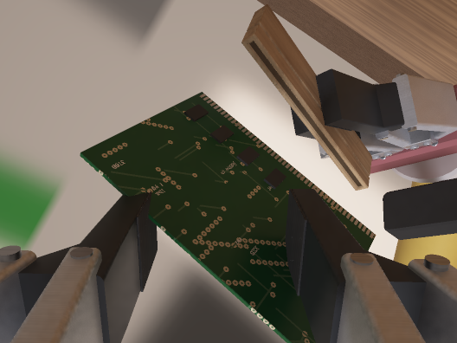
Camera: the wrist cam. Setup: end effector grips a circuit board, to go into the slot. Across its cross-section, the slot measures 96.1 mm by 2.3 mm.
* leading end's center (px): (284, 161)
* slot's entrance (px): (312, 125)
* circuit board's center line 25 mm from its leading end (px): (257, 188)
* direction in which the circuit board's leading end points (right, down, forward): [0.54, -0.48, 0.69]
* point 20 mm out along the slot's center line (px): (305, 156)
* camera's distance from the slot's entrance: 19.1 cm
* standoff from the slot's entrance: 26.7 mm
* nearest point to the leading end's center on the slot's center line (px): (302, 168)
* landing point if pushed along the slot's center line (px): (296, 118)
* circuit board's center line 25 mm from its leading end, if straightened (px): (271, 208)

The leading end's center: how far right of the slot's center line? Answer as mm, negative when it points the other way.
-7.8

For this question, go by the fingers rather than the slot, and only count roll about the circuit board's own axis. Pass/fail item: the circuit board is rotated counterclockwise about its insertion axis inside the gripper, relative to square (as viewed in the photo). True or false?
False

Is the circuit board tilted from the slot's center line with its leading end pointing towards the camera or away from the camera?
away

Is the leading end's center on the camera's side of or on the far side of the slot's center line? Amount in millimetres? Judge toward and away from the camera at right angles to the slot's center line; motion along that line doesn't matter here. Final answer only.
1.8 mm to the camera's side

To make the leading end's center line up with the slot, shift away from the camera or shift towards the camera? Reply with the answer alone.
away

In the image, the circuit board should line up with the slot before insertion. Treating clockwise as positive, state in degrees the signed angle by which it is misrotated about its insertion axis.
-30.2°

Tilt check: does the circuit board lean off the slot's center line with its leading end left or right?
right
